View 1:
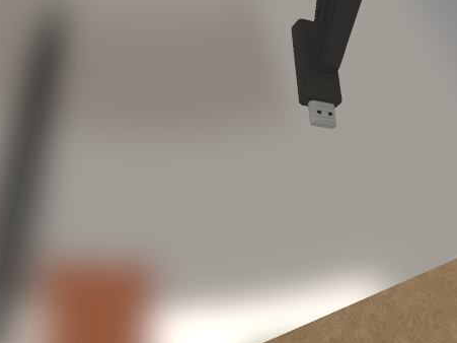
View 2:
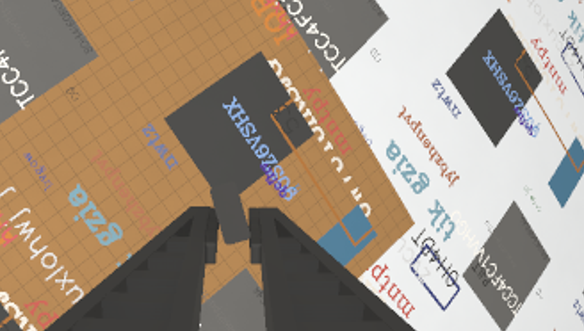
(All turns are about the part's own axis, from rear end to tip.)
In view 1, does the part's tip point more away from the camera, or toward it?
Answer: toward

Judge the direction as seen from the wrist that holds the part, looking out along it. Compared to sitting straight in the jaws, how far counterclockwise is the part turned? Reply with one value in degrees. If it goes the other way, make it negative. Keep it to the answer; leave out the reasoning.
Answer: 17

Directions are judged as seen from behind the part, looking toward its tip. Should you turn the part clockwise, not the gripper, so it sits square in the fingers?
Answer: yes
